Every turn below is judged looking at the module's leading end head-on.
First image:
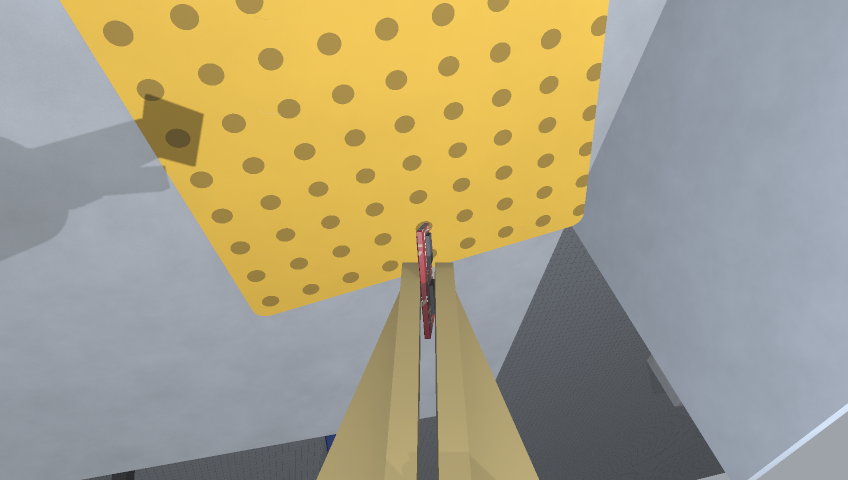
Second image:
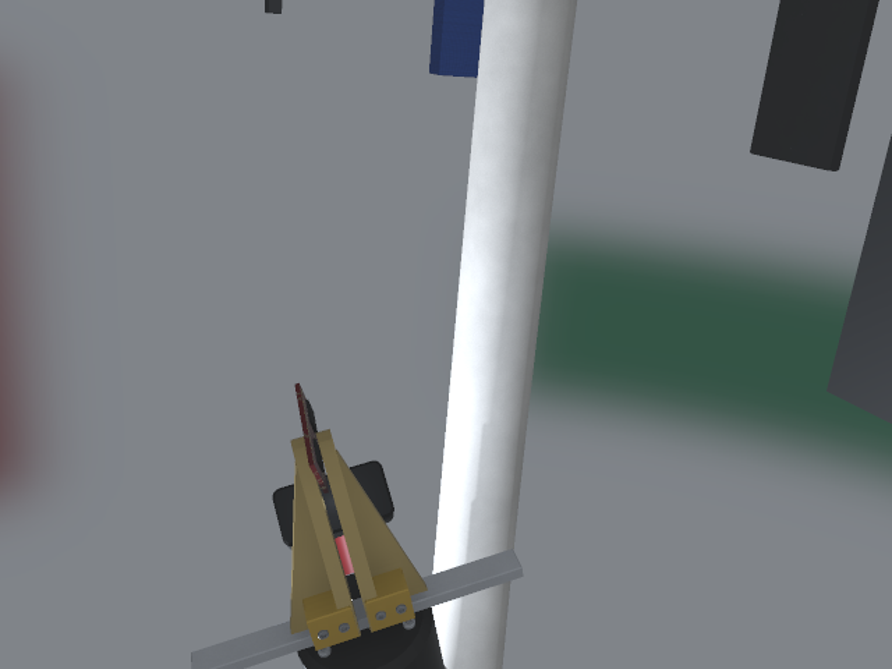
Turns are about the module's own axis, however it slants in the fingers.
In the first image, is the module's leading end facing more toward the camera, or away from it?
away
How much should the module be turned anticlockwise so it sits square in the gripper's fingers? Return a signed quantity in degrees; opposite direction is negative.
+4.4
